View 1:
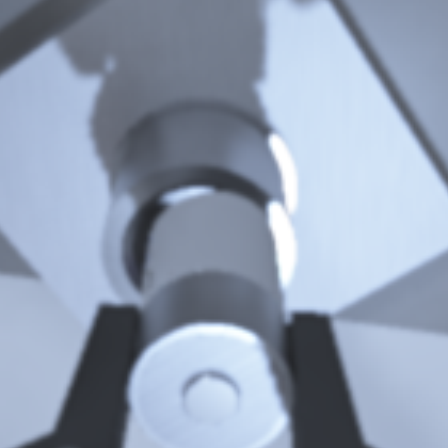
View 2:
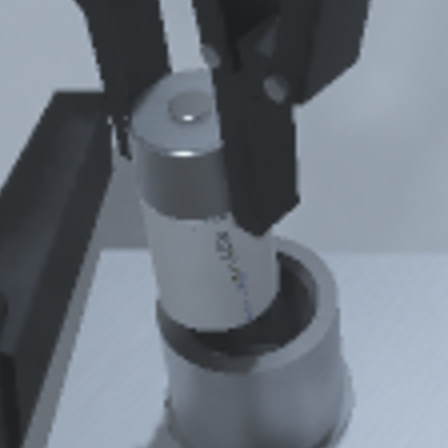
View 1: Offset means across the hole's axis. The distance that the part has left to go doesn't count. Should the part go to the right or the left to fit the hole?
It should go to the left.
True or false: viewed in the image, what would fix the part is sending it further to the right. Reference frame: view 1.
False
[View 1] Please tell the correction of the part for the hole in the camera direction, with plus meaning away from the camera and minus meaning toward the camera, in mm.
+4.4 mm
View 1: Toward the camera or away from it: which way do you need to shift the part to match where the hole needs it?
Away
